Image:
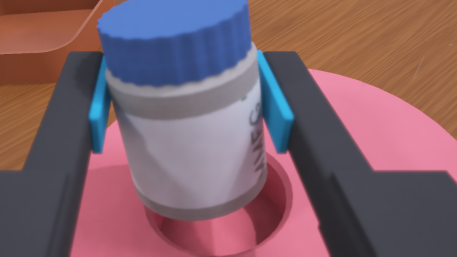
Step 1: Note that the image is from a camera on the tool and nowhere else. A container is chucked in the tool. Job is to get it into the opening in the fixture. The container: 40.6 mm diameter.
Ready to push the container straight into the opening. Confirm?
No. Swing the container's top 8 degrees toward the viewer, pivoting on its lower end. Move the container 4.2 mm to the right and 3.8 mm away from the viewer. Then push it straight in.
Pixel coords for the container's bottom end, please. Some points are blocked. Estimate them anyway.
[200, 175]
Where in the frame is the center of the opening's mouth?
[215, 190]
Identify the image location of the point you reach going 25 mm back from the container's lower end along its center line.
[188, 107]
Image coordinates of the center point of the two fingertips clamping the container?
[182, 65]
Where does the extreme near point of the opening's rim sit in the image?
[226, 251]
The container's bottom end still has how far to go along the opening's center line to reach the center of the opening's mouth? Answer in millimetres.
12.0 mm
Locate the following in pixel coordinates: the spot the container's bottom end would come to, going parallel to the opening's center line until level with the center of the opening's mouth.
[204, 201]
